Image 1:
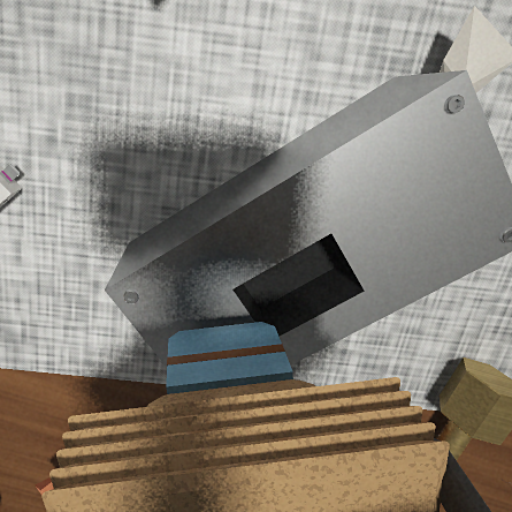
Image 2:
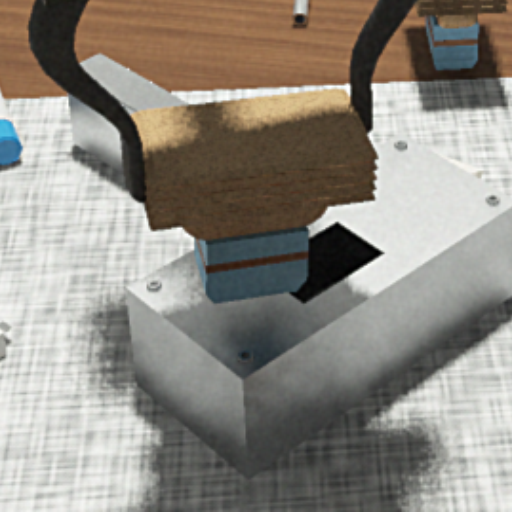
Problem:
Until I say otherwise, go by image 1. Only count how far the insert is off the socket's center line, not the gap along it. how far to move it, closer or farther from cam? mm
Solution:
closer, 7.5 mm
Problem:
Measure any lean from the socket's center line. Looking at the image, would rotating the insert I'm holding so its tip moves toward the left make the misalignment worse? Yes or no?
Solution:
Yes
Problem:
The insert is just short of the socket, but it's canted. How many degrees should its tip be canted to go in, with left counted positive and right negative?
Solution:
-3°
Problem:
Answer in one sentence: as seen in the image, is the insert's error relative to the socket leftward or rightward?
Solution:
Its error is leftward.
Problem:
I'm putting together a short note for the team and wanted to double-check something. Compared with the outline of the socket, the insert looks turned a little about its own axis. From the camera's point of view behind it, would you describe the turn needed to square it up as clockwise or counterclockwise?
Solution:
Counterclockwise
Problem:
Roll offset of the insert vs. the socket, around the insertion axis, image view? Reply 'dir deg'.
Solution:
cw 27
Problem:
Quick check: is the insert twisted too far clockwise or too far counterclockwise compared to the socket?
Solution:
clockwise
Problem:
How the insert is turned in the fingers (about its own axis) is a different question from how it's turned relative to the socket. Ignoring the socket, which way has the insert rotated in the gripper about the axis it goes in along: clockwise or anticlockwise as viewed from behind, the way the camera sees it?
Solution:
clockwise
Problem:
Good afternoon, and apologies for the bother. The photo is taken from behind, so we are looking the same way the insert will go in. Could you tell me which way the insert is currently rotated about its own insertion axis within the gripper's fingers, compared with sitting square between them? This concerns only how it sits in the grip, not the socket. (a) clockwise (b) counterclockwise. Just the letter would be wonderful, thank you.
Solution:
a
